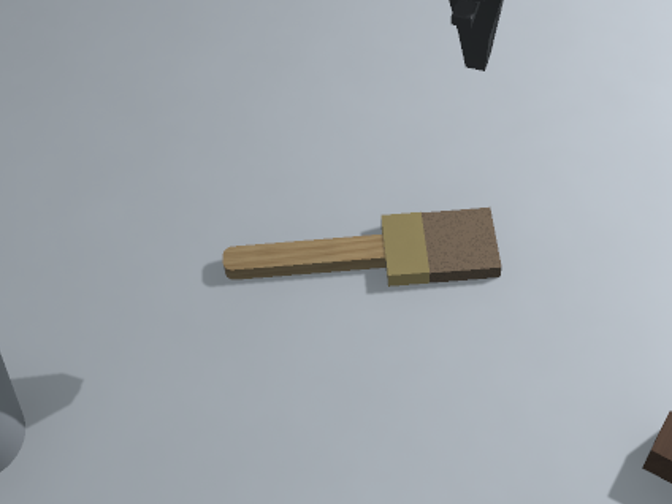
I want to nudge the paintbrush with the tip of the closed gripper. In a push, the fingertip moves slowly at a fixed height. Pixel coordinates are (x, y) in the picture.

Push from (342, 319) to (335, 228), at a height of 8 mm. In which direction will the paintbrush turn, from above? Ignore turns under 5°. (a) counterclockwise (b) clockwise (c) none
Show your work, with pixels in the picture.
In the picture, it goes mostly up.
The center of mass is at (386, 250).
The push's line passes left of the center of mass.
Pushing up, left of the center of mass, turns it clockwise.
Answer: b
